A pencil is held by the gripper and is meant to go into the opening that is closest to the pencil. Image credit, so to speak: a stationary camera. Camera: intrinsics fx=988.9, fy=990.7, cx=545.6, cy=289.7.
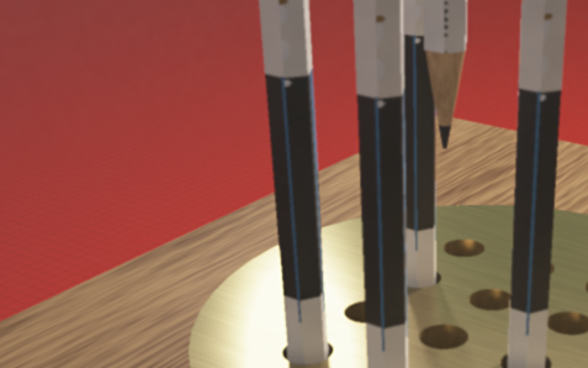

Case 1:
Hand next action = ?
It's lined up and straight, so slide it straight in.
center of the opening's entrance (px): x=443, y=336
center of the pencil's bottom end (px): x=444, y=148
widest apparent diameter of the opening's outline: 50 px
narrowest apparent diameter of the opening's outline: 25 px
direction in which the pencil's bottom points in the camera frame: [-0.05, 0.89, 0.46]
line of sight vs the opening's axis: 60 degrees
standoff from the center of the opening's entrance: 41.1 mm
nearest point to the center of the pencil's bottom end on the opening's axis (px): x=444, y=147
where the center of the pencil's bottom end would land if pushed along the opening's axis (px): x=443, y=337
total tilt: 0 degrees
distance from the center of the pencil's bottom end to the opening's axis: 0.3 mm
